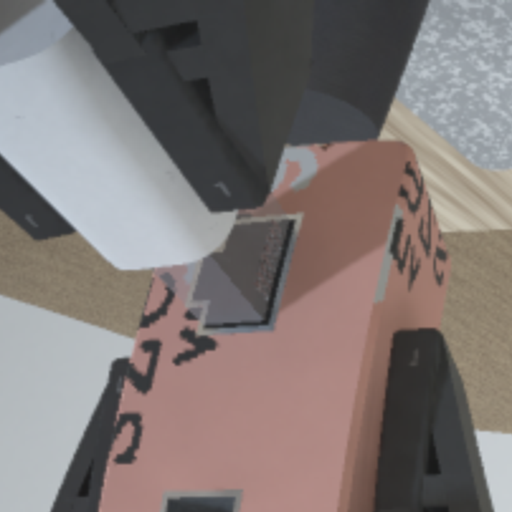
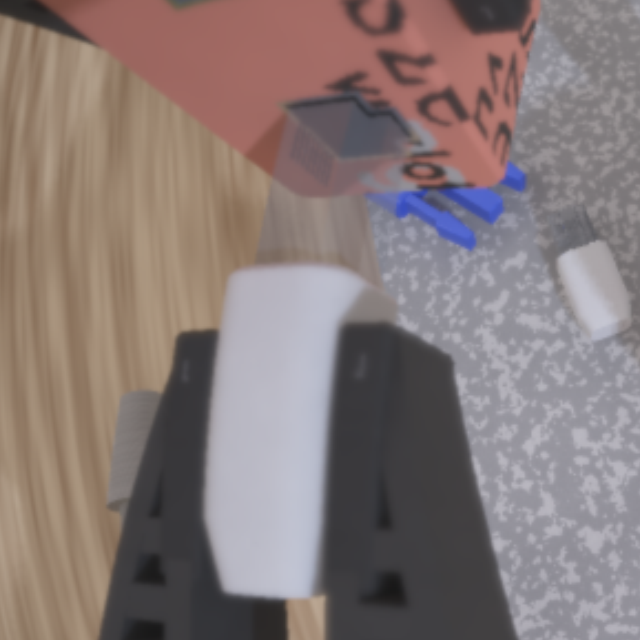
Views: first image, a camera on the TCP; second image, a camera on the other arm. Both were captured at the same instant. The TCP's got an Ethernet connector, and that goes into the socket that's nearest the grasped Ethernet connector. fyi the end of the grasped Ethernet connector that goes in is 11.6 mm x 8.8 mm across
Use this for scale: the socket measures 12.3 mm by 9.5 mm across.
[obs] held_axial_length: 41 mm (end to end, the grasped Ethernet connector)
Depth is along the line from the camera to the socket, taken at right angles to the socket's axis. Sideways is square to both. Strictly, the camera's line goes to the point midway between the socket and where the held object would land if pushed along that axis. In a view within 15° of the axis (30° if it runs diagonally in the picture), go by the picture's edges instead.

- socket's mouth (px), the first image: (249, 273)
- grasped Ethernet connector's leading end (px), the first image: (247, 272)
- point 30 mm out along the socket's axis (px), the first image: (111, 88)
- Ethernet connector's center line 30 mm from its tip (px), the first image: (108, 88)
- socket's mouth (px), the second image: (347, 129)
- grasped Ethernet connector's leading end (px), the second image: (348, 130)
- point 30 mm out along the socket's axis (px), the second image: (296, 458)
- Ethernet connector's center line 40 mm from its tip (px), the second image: (294, 578)
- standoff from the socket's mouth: 0.2 mm
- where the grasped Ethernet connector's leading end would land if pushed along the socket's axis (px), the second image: (348, 129)
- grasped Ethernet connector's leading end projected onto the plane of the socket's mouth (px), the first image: (247, 273)
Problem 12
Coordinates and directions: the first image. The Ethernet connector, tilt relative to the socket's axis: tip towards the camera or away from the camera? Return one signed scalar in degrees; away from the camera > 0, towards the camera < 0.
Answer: 0.0
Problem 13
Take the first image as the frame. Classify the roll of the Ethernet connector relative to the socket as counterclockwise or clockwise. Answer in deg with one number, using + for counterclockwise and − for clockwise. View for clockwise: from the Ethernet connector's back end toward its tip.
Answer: 0.0
